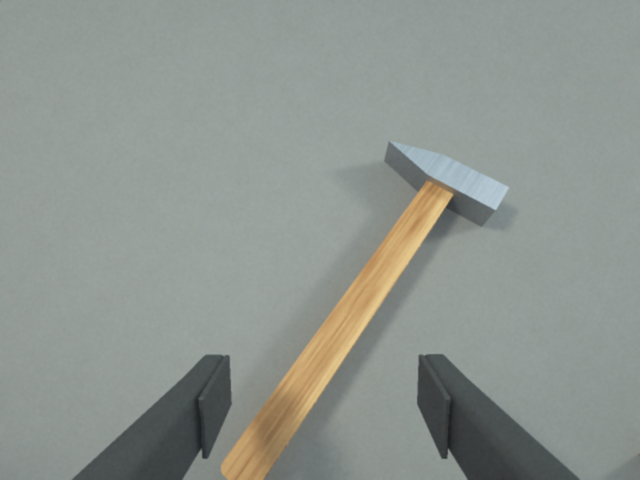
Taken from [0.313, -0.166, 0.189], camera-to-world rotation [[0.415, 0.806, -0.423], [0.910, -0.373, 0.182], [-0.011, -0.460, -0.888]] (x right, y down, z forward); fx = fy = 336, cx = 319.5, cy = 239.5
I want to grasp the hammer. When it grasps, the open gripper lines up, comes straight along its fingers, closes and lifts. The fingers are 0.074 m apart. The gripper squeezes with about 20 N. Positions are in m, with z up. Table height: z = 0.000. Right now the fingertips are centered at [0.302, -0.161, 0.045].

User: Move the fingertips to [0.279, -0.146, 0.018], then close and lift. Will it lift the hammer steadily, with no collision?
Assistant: No
